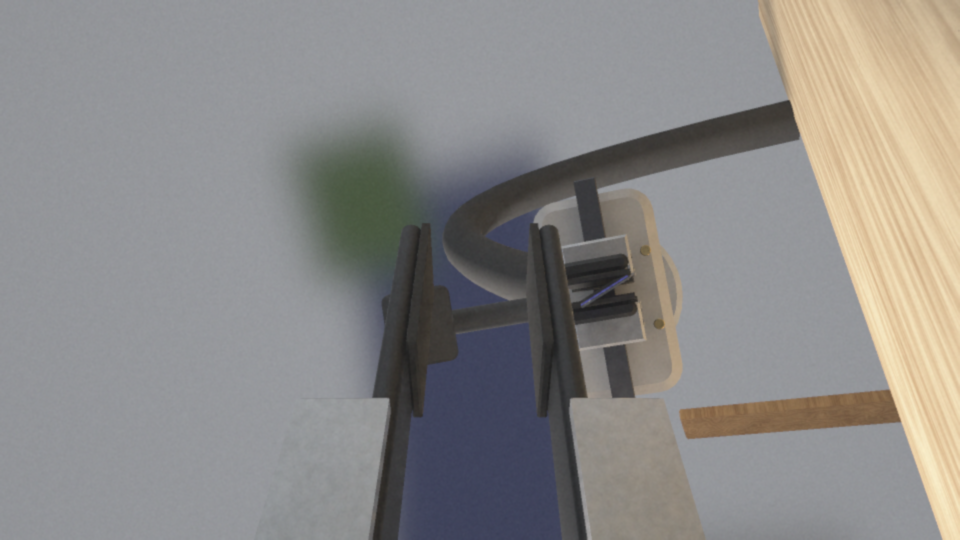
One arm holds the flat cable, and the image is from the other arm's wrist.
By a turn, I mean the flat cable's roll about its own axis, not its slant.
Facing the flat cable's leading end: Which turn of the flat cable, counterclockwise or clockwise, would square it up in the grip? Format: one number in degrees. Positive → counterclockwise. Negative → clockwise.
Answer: -22.8
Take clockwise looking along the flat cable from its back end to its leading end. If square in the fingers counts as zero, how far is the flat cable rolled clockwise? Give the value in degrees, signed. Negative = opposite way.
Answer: 22.8
